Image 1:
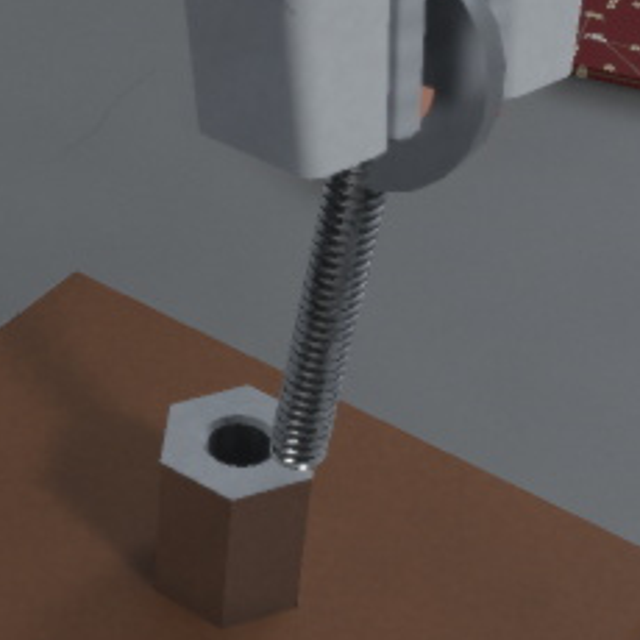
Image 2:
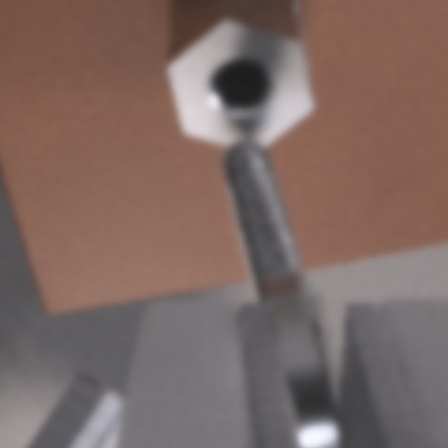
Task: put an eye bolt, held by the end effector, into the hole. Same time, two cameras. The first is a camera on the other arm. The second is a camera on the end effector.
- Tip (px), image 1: [296, 453]

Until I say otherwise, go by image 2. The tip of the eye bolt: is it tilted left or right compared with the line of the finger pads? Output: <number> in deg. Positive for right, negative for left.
-4
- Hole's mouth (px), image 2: [241, 88]
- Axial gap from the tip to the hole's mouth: 0.23 cm
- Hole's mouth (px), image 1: [240, 440]
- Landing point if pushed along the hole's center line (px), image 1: [293, 478]
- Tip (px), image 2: [244, 158]
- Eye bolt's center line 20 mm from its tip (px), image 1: [353, 199]
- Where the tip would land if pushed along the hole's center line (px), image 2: [243, 144]

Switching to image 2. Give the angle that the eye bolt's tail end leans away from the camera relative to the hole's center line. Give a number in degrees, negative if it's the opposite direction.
1
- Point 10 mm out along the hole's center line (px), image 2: [243, 149]
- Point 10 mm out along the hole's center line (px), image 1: [249, 329]
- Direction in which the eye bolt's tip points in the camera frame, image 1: [-0.11, 0.75, 0.65]

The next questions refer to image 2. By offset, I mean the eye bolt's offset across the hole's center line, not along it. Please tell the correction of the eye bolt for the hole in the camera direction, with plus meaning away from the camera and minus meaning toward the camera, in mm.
-5.2 mm
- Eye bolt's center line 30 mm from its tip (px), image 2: [307, 388]
